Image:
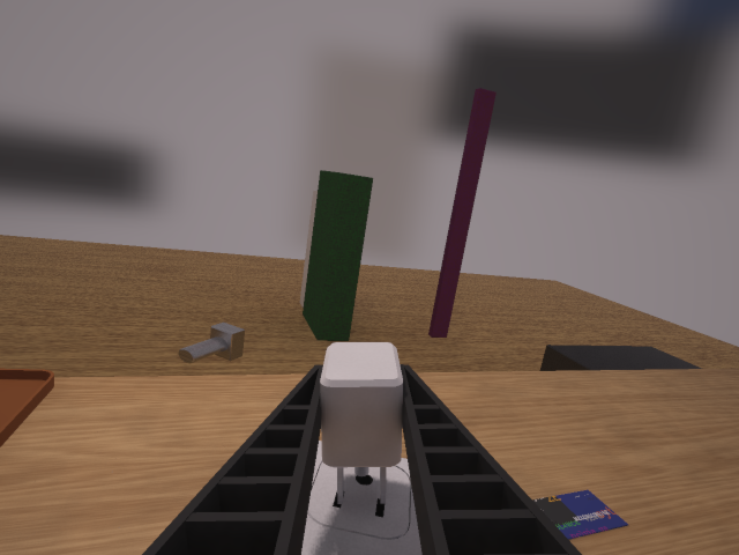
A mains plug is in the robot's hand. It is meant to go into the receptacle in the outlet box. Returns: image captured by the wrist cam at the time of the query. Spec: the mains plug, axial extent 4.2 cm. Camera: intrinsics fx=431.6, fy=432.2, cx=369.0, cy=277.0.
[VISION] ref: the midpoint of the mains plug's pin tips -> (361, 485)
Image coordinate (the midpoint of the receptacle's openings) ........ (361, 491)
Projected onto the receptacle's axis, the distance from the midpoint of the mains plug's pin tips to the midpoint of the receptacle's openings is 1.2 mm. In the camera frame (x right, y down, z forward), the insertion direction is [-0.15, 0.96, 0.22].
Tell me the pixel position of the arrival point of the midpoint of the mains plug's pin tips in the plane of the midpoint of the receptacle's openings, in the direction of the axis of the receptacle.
(361, 488)
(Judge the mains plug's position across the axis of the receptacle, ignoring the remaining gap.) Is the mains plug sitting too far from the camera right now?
Yes
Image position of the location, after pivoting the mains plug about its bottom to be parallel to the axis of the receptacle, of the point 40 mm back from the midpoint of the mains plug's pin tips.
(381, 367)
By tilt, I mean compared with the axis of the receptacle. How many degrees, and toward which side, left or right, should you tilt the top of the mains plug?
8 degrees, right
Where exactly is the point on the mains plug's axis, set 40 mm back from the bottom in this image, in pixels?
(361, 366)
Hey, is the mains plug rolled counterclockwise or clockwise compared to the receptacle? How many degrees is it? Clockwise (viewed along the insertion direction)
Counterclockwise, 8°
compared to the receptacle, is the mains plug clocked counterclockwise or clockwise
counterclockwise
